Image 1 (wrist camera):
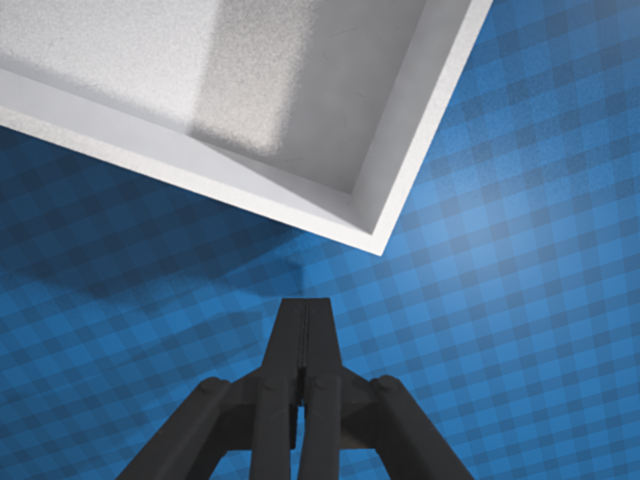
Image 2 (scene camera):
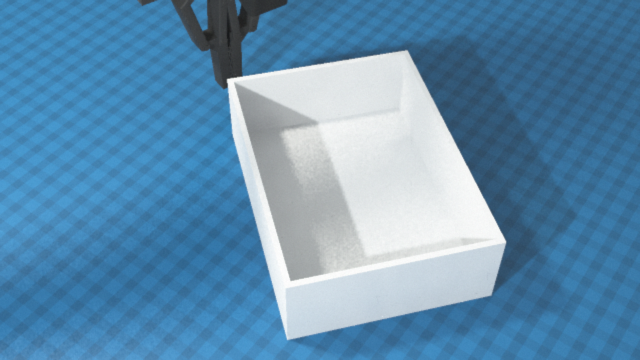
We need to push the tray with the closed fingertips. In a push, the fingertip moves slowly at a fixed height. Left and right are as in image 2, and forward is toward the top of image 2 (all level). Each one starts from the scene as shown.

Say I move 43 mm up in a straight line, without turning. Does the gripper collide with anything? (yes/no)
no

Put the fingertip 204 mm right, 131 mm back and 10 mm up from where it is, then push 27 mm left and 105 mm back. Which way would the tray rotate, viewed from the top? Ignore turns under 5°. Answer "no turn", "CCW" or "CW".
CW

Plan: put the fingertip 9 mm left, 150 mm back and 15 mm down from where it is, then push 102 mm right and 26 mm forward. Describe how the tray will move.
It slides along with almost no turn.

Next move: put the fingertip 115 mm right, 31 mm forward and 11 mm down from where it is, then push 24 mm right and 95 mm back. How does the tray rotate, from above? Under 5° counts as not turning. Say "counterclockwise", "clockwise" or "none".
clockwise

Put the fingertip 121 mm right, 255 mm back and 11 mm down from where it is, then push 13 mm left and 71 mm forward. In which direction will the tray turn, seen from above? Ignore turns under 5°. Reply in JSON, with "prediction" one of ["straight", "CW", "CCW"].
{"prediction": "straight"}

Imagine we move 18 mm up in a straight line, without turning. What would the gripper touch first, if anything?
Nothing

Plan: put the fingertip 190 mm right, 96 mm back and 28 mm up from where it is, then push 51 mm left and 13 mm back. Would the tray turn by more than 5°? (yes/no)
no

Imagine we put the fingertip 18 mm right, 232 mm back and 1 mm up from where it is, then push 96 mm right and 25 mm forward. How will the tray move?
It slides, and turns counterclockwise by about 25° (seen from above).

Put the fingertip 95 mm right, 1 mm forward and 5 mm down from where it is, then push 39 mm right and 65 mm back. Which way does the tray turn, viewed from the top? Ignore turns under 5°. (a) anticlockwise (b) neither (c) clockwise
c

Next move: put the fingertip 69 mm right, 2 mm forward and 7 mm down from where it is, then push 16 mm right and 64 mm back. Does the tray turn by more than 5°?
No.
